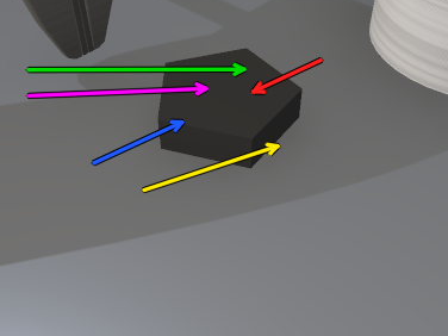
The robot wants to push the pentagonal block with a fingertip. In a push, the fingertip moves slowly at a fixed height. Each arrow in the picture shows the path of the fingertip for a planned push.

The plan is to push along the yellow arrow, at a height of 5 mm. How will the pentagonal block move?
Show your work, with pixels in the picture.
The push goes from (144, 190) to (277, 146).
In the picture, it goes mostly right.
The center of mass is at (225, 103).
The push's line passes below the center of mass.
Pushing right, below the center of mass, turns it counterclockwise.
Answer: It slides, and turns counterclockwise by about 30° (seen from above).
